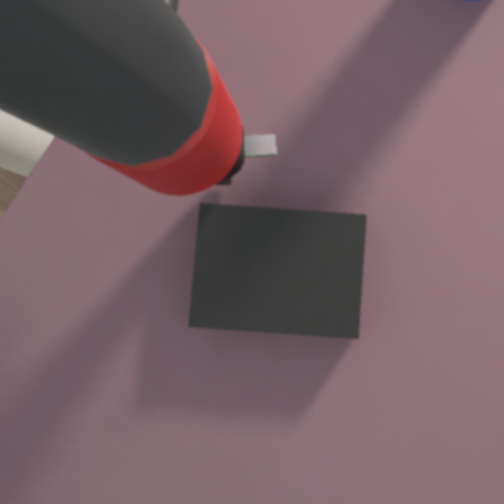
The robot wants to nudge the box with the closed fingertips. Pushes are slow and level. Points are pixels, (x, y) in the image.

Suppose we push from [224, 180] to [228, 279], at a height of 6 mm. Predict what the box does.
It slides, and turns counterclockwise by about 35° (seen from above).
